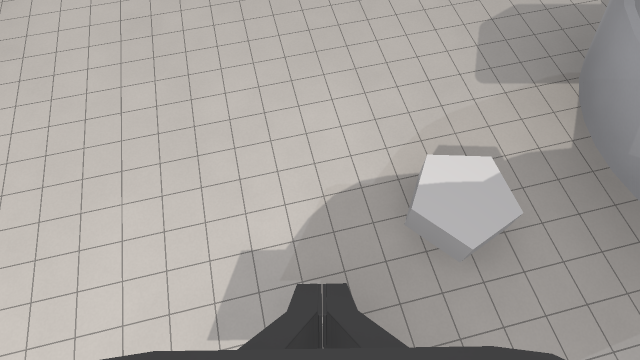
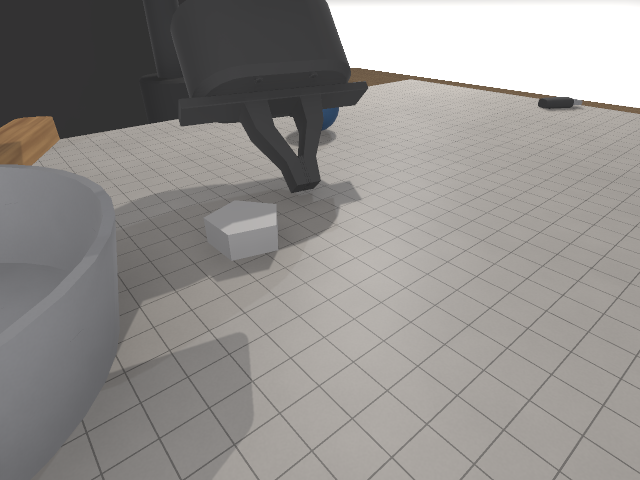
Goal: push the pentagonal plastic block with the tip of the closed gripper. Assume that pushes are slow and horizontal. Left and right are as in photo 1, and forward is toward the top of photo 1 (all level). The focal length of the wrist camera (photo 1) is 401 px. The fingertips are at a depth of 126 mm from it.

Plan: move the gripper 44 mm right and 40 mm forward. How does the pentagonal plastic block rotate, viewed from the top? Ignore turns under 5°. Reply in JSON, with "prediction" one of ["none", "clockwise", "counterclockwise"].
{"prediction": "clockwise"}

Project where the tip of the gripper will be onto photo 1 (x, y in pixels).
(445, 190)
